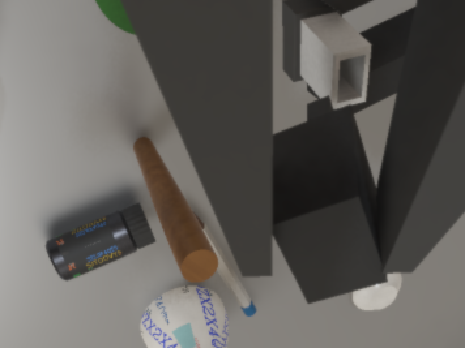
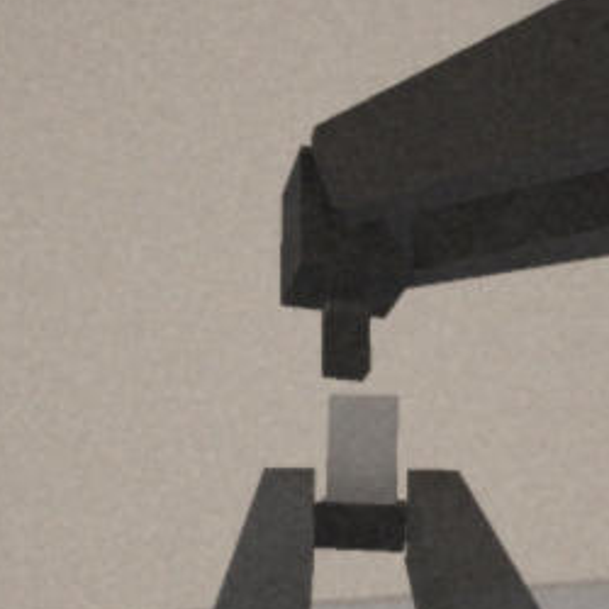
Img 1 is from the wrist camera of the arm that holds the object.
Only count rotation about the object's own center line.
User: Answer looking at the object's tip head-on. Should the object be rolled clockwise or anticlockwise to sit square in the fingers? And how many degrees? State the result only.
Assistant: Anticlockwise, 22°
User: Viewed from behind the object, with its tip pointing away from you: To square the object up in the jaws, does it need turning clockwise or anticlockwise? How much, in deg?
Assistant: Clockwise, 22°
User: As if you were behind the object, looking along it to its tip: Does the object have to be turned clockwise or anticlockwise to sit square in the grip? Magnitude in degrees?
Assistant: Clockwise, 22°
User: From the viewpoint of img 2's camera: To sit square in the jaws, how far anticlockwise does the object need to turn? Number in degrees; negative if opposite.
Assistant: 22
